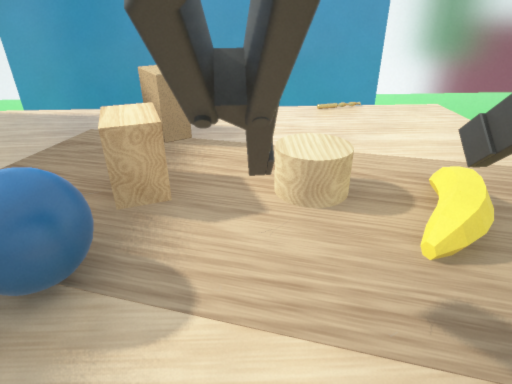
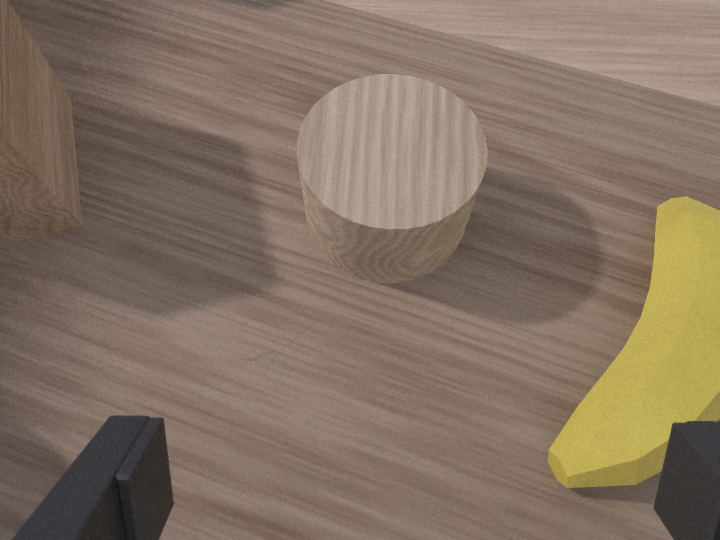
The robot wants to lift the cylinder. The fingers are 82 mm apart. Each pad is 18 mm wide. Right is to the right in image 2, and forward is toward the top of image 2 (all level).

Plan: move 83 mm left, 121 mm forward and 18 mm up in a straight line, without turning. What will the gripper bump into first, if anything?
Nothing
